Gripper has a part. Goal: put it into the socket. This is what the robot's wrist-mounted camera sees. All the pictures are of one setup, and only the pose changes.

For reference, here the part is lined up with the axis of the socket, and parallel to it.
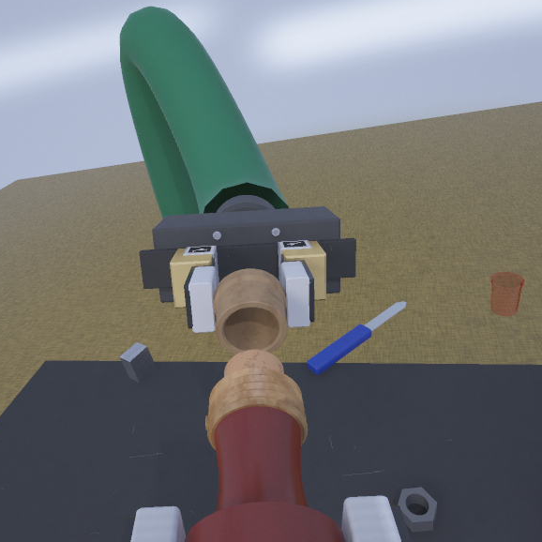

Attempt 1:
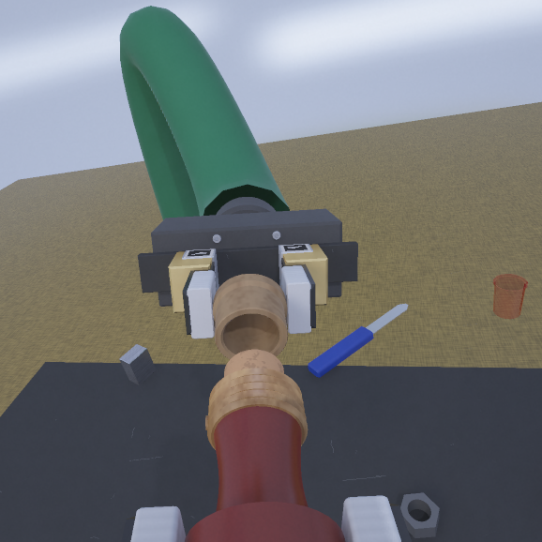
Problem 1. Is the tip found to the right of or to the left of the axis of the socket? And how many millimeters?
Right, 0.3 mm
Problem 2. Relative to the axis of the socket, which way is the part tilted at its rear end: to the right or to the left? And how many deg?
0°
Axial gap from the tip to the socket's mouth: 17.8 mm
